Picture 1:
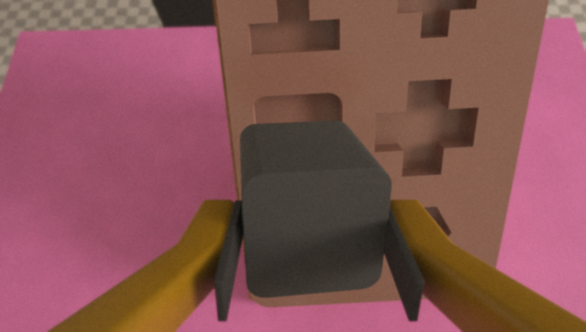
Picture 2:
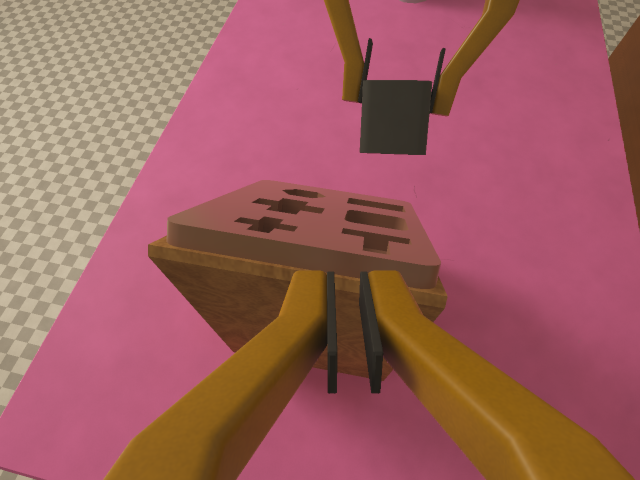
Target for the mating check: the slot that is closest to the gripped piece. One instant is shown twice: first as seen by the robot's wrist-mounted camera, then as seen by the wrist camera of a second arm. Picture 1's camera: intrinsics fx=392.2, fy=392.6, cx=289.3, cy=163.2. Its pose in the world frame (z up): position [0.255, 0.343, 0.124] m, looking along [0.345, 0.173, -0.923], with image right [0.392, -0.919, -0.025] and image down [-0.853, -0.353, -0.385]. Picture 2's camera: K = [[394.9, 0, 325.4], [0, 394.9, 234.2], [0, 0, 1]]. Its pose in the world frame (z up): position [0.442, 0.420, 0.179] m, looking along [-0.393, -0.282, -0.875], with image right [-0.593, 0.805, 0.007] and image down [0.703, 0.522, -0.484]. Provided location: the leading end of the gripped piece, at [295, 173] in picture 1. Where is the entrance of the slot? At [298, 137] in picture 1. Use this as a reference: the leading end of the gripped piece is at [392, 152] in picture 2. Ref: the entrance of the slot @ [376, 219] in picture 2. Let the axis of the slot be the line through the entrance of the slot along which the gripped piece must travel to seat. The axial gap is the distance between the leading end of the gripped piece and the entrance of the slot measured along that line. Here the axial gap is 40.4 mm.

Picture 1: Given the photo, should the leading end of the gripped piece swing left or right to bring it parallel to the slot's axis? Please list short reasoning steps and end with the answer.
Leading end at [295, 173]
30 mm back along its center line: [311, 221]
If it were straight, that would be at [299, 222]
The difference has a component of 12.4 px right
At about 3.83 px/mm, that's 12.4 / 3.83 = 3.2 mm
Its back end leans asin(3.2 / 30) = 6° that way, so its leading end points left
Answer: Right
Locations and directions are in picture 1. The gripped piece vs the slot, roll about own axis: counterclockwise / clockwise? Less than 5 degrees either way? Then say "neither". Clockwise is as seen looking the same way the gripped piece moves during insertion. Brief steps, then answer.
Across its leading end, its midline runs from [241, 176] to [348, 170]
Matched to the slot, that would run from [241, 179] to [348, 168]
So it's rolled about 3° clockwise
Answer: neither
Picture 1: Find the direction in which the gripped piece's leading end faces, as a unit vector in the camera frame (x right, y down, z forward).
[-0.13, -0.40, 0.91]
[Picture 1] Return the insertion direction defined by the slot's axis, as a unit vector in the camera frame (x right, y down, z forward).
[-0.02, -0.40, 0.92]
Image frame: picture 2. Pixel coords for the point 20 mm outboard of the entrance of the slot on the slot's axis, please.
[381, 186]
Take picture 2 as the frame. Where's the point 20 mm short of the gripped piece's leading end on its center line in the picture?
[394, 116]
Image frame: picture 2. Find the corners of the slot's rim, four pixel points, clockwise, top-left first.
[347, 209], [404, 218], [409, 231], [343, 221]
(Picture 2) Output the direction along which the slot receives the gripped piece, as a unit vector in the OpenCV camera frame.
[-0.14, 0.96, 0.26]
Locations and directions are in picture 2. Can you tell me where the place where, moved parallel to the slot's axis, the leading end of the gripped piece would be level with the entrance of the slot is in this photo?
[380, 220]
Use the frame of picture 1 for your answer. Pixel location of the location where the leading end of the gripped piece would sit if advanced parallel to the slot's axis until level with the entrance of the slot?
[292, 133]
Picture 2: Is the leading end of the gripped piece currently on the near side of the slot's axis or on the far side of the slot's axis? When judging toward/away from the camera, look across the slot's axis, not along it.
Near side
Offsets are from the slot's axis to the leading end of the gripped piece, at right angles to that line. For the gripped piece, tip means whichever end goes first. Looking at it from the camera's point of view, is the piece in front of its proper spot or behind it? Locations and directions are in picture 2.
front
